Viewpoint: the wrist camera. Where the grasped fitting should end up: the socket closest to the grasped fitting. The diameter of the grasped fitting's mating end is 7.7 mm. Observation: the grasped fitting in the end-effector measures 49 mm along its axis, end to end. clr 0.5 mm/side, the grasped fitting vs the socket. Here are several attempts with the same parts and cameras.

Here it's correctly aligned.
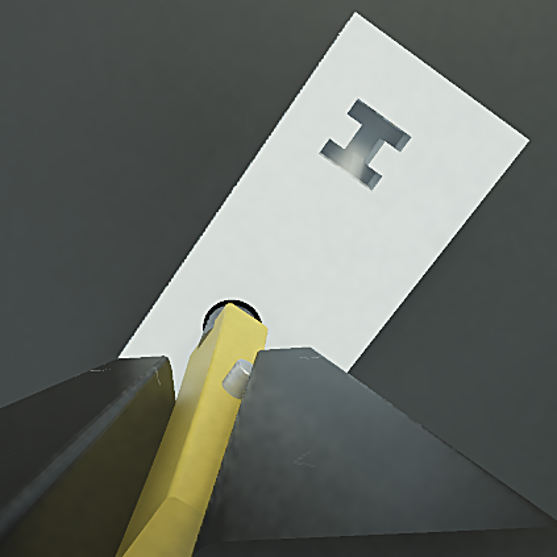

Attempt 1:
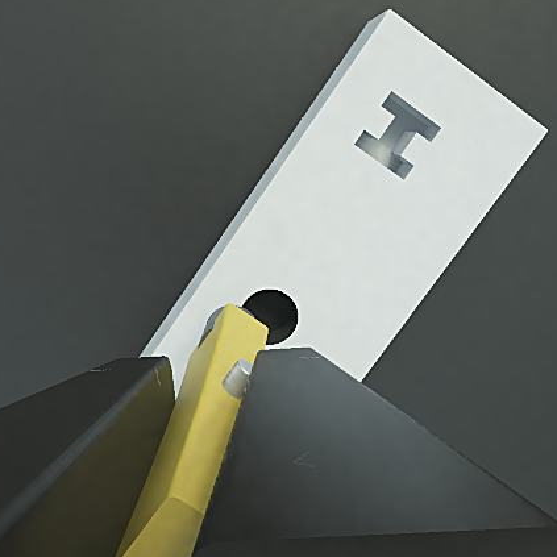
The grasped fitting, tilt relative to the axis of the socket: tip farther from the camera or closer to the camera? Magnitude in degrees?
Closer, 1°
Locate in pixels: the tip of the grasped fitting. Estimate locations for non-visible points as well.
[232, 328]
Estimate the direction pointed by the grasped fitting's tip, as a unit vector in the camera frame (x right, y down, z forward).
[0.04, -0.23, 0.97]

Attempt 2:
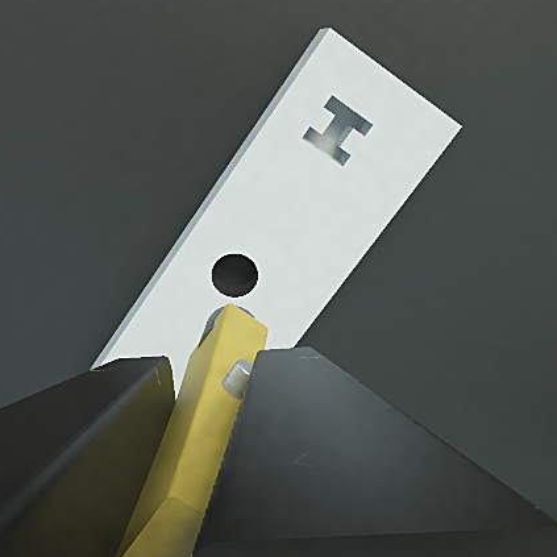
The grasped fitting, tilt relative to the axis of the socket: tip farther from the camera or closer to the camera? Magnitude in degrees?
Farther, 4°
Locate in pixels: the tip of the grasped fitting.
[232, 328]
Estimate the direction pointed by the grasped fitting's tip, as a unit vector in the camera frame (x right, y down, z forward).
[0.04, -0.23, 0.97]
